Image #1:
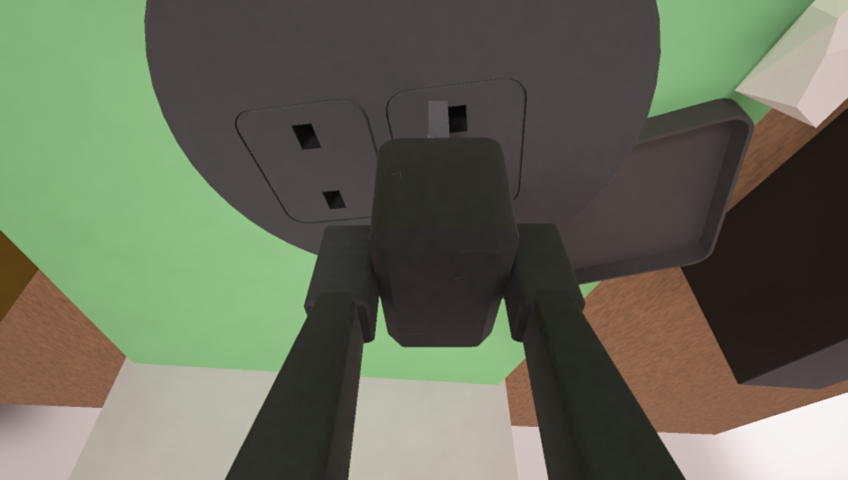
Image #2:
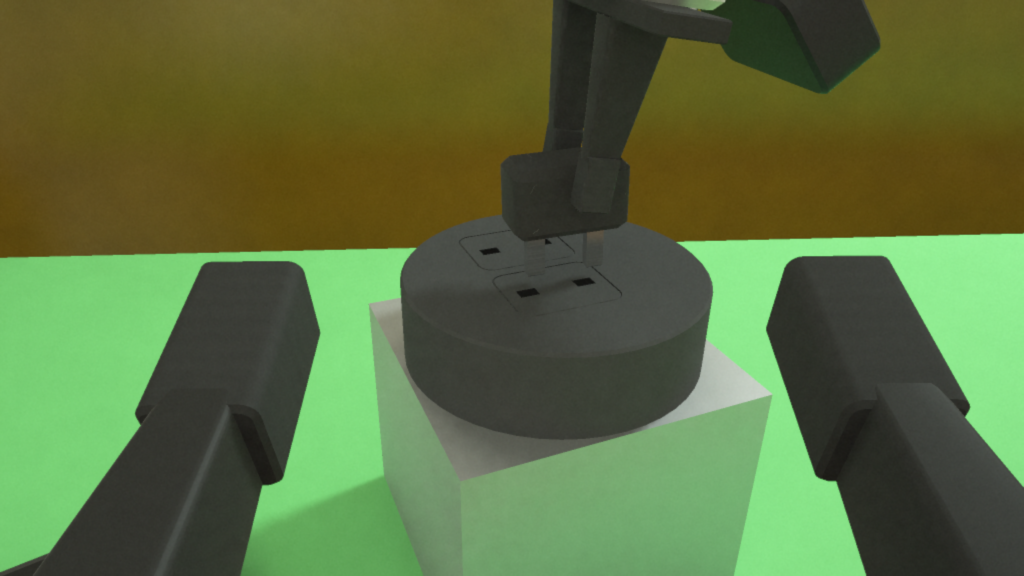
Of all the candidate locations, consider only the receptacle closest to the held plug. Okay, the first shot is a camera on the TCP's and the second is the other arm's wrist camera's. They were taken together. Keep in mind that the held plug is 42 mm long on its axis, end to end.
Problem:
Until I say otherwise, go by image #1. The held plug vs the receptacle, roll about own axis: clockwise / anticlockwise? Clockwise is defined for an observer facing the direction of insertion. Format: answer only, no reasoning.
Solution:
clockwise

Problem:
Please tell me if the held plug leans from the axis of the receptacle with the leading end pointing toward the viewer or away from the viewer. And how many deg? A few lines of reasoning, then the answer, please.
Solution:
If it were straight, the held plug would be seen about 39° from end-on
It's seen about 41° from end-on
Its rear end leans 41 - 39 = 2° away from the viewer, so its leading end points toward the viewer
Final answer: 2° toward

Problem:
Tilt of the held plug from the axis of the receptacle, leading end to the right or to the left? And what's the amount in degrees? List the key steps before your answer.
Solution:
Leading end at (436, 151)
30 mm back along its center line: (440, 254)
If it were straight, that would be at (440, 251)
The difference has a component of 1.3 px to the left
At about 5.15 px/mm, that's 1.3 / 5.15 = 0.3 mm
Its rear end leans asin(0.3 / 30) = 1° that way, so its leading end points to the right
Final answer: 1° right

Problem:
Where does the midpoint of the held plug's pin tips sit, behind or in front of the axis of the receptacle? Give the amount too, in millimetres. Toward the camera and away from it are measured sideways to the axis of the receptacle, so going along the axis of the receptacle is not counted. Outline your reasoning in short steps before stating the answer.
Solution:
Image #1: leading end at (436, 151), receptacle at (459, 156)
Image #2: leading end at (563, 269), receptacle at (556, 287)
Let g be the gap along the axis, d the offset away from image #1's camera, and s the offset to the right in image #1
s ≈ -5.4 mm
In image #1 it looks -1.8 mm out along the axis: 0.64 g + 0.77 d + 0.03 s = -1.8
In image #2 it looks 6.7 mm out along the axis: 0.88 g - 0.2 d - 0.43 s = 6.7
Solving: g = 3.8 mm, d = -5.3 mm
Final answer: 5.3 mm in front

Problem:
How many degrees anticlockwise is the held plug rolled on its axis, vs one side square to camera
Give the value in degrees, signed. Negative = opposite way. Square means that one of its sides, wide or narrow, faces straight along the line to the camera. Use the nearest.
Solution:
-2

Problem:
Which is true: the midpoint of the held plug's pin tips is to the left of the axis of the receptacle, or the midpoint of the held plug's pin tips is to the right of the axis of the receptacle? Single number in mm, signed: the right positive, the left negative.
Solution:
-5.4

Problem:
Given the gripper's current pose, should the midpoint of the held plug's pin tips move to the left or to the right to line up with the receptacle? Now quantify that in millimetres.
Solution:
5.4 mm right
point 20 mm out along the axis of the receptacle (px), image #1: (464, 214)
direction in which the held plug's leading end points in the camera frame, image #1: [0.00, -0.80, 0.59]
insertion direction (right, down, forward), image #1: [-0.01, -0.78, 0.62]
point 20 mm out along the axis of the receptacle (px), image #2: (558, 235)
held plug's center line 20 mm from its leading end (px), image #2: (564, 217)
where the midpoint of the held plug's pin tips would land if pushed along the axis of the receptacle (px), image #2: (563, 278)
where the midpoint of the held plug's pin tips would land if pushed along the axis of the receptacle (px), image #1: (436, 141)
